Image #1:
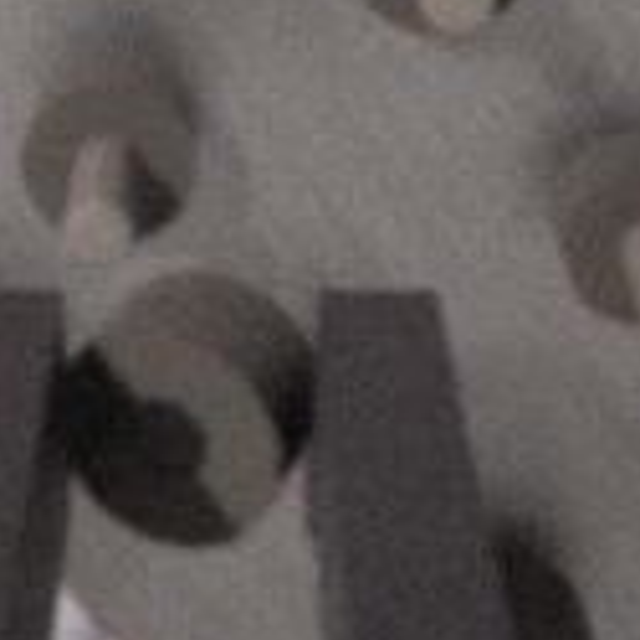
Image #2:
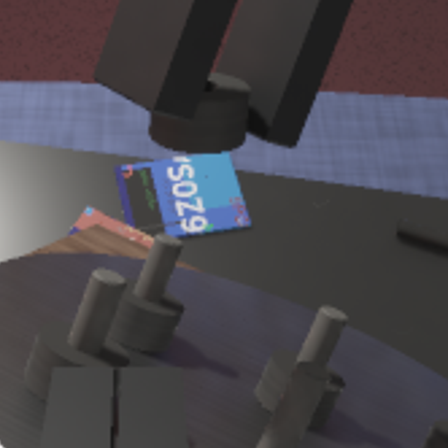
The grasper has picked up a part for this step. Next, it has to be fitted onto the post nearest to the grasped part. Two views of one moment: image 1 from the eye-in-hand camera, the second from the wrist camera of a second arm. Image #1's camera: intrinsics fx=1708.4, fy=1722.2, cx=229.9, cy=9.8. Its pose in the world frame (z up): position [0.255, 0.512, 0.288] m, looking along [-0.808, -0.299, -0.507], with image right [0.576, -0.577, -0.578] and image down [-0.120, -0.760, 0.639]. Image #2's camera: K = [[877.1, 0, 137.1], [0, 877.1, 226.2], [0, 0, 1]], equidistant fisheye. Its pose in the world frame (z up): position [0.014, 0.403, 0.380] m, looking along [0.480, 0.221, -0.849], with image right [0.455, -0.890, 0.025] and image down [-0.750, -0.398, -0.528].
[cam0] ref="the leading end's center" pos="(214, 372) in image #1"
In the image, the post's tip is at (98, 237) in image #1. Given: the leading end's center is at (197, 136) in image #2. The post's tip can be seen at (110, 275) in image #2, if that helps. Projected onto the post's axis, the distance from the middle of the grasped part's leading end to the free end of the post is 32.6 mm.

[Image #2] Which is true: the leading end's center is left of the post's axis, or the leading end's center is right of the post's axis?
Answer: right

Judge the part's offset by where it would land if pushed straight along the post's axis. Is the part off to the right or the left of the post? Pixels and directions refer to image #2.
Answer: It's off to the right.

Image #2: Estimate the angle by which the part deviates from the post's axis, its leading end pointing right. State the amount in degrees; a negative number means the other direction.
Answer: 17

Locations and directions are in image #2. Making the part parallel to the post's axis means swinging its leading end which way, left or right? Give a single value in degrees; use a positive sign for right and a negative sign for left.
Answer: -17

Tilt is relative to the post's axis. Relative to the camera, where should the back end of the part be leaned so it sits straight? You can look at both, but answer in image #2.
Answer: Away from the camera

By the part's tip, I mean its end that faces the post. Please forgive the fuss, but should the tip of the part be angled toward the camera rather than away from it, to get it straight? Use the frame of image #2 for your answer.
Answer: Yes

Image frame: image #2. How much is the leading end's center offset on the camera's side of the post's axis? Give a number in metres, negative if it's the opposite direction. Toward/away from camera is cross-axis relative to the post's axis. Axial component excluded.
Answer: -0.0119

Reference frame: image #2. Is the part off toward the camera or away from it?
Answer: away
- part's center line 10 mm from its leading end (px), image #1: (171, 431)
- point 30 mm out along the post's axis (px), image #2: (159, 144)
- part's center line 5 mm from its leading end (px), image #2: (198, 114)
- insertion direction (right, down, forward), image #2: [-0.34, 0.90, 0.26]
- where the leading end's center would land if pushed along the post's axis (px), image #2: (145, 271)
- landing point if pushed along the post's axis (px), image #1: (217, 202)
